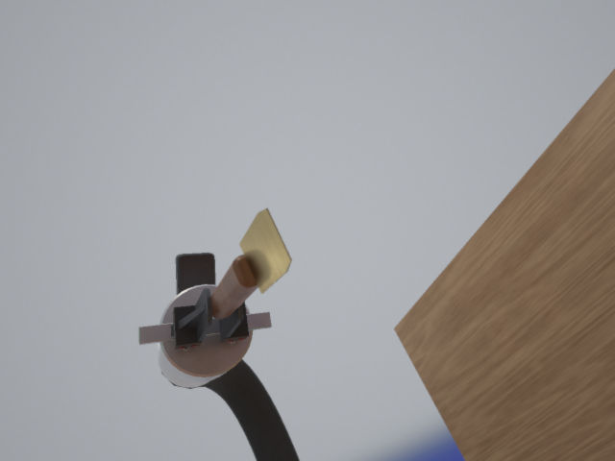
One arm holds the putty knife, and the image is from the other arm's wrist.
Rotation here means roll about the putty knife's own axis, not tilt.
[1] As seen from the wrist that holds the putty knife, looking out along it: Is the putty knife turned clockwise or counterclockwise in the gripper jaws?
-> clockwise

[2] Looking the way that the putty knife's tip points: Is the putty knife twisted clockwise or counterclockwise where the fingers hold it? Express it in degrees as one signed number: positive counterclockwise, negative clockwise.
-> -17.2
